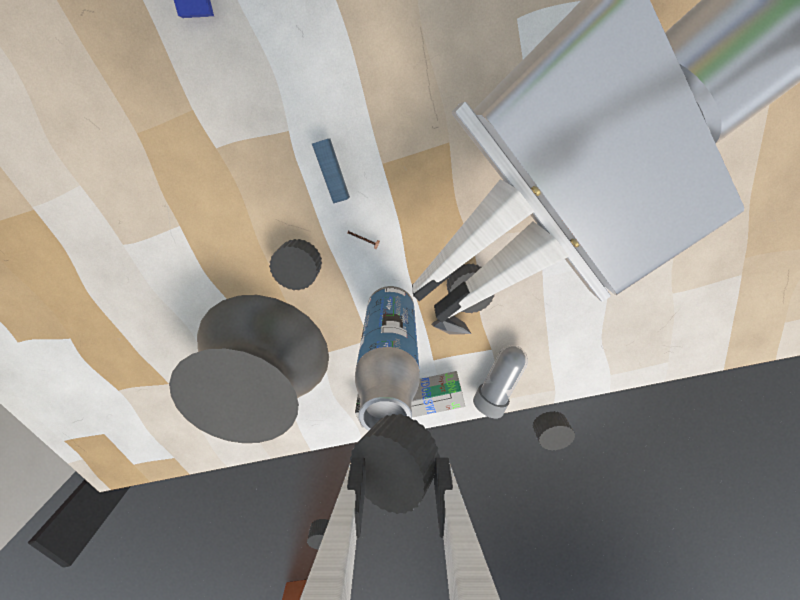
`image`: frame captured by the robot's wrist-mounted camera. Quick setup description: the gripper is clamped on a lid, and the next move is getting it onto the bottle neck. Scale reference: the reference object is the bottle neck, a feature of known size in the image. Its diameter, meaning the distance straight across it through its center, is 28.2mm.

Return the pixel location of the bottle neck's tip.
(385, 417)

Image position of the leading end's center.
(404, 449)

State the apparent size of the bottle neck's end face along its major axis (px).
51

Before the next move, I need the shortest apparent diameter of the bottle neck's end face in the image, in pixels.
37

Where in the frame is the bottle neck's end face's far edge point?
(385, 435)

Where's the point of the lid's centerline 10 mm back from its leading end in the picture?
(394, 462)

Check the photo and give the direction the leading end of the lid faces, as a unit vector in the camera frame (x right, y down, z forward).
[0.43, -0.17, 0.89]

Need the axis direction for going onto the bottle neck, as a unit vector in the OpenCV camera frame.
[0.00, -0.46, 0.89]

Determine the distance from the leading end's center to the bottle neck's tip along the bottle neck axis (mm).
21

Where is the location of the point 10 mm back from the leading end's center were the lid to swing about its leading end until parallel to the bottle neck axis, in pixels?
(404, 468)

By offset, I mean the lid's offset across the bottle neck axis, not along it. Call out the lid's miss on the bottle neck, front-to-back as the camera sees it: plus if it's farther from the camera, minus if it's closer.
-2 mm

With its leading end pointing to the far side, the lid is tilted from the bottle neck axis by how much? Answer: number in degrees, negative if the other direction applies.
16

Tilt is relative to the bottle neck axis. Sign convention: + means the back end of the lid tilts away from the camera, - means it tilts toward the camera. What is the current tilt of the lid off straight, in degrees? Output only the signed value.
-16

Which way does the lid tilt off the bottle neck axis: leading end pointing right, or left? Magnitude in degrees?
26° right

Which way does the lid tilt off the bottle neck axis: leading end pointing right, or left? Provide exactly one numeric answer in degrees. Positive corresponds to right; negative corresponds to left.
26
